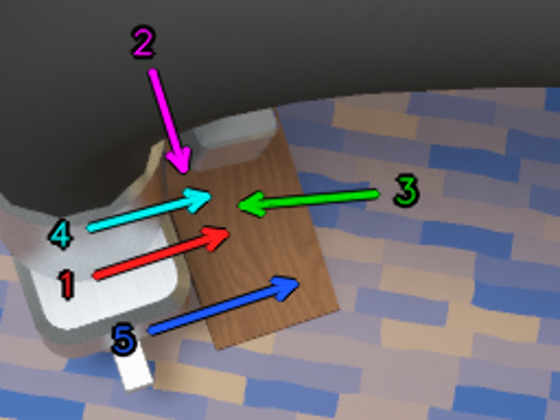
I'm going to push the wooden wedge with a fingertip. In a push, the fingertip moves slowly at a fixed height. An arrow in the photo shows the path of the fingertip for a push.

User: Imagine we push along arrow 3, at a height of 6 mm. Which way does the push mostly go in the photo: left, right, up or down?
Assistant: left

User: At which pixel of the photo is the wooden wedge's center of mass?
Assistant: (235, 204)

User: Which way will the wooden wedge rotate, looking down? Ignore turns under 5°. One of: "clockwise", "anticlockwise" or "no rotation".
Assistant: no rotation
